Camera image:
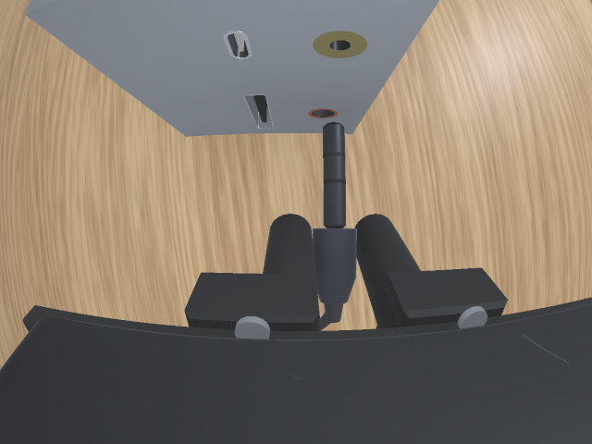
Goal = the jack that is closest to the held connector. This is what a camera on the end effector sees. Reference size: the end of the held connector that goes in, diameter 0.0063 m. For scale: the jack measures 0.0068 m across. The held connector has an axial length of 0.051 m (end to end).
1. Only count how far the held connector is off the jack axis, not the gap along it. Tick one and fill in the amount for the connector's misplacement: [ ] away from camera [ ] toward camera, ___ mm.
Away from camera, 1 mm

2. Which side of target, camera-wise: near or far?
Far.

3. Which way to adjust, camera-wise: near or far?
Near.

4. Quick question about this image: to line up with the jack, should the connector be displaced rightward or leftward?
It should be displaced leftward.
